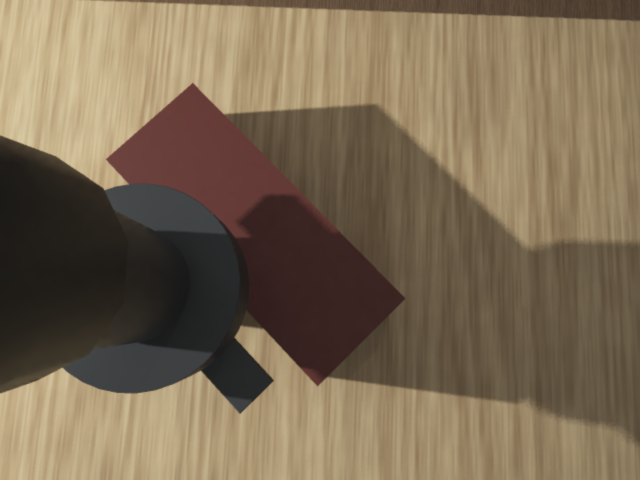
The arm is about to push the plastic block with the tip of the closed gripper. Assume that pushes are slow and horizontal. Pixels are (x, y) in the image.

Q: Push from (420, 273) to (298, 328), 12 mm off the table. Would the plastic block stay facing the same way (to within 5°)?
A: No
